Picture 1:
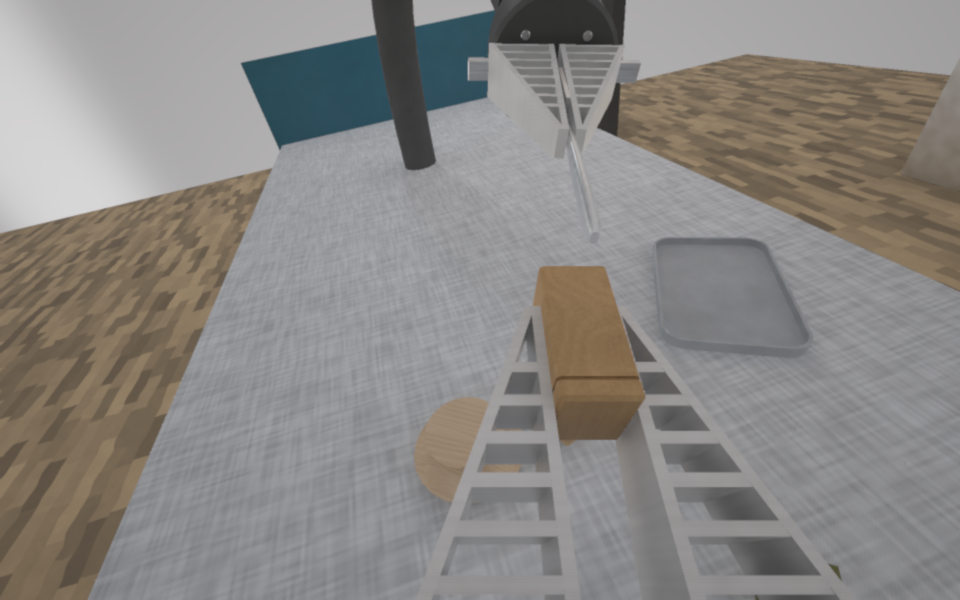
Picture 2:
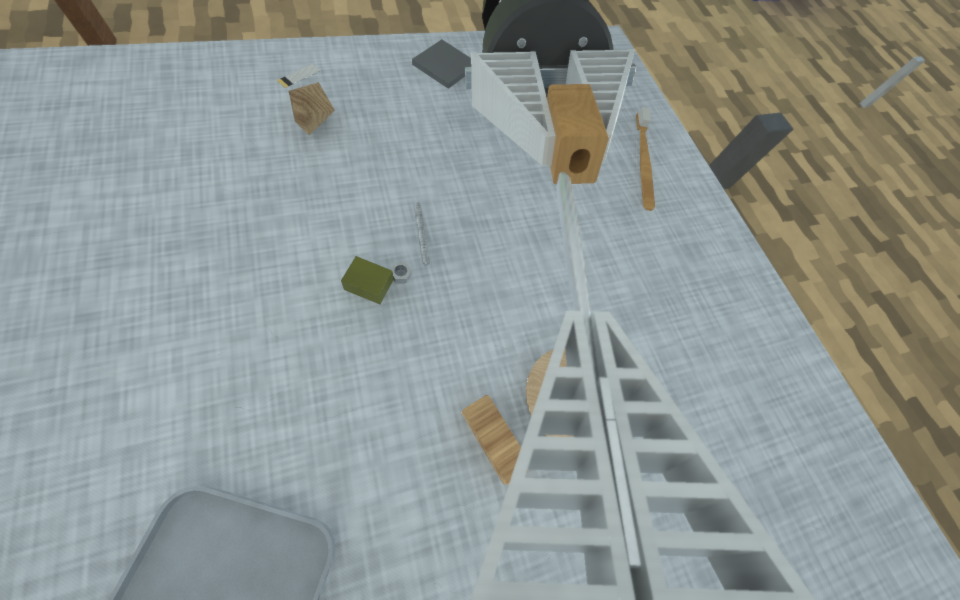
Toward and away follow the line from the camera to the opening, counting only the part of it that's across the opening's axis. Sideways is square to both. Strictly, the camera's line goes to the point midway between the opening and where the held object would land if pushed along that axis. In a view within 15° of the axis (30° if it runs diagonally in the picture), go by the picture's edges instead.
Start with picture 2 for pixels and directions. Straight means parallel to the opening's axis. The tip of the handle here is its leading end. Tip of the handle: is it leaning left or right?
Right.
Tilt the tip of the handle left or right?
Left
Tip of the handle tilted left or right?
Right
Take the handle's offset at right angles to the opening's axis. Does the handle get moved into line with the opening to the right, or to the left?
right
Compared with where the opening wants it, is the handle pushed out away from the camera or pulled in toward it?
Pulled in
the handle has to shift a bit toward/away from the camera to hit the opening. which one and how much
away, 10.1 mm
